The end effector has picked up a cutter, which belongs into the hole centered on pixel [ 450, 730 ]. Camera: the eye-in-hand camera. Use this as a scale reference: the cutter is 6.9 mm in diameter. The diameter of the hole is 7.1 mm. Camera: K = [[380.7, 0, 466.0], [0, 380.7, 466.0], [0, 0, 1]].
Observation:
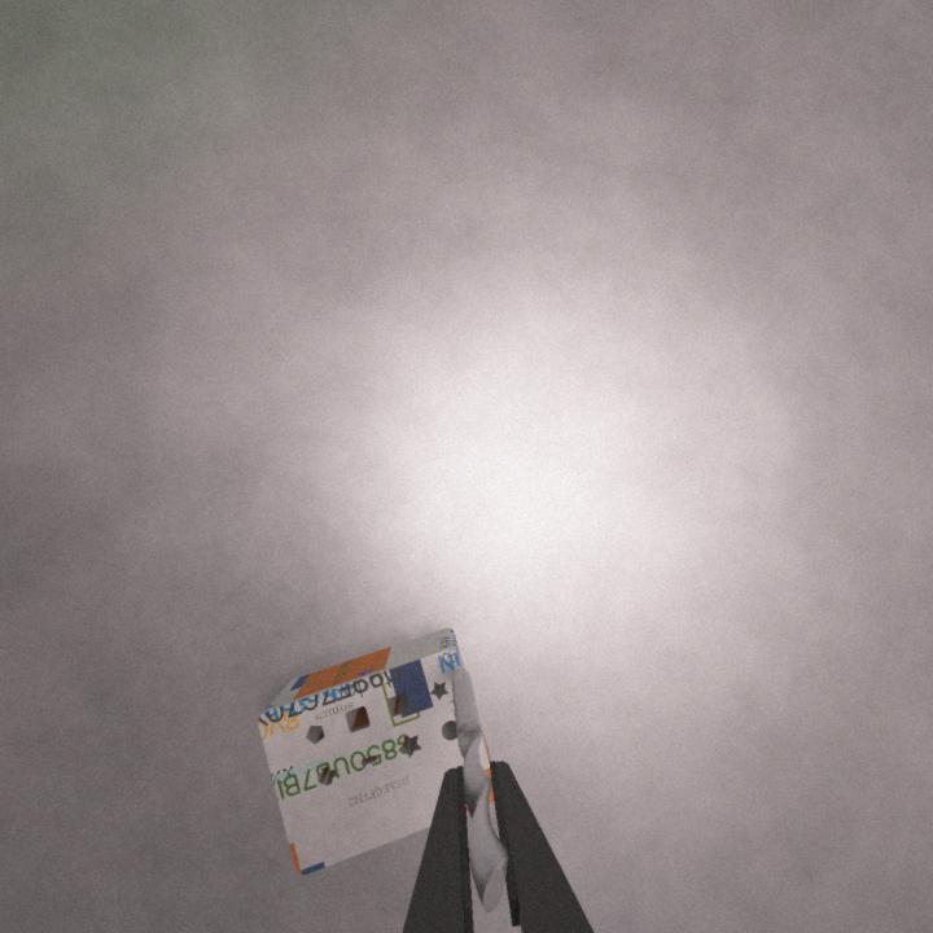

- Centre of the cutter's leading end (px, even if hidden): x=460, y=678
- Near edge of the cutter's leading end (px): x=460, y=670
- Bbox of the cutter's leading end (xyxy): [453, 670, 468, 686]
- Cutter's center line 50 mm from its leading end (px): x=476, y=781
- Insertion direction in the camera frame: [-0.08, 0.08, 0.99]
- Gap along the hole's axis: 8.6 mm
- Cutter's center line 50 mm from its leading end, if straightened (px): x=475, y=780
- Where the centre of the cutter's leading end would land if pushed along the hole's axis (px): x=459, y=667
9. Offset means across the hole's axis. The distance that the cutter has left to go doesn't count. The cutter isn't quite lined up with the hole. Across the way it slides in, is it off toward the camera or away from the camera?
toward
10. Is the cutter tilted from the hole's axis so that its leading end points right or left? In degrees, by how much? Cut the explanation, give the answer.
Left, 0.3°
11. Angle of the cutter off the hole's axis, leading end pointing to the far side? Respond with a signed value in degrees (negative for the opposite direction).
-0.2
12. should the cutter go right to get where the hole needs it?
no
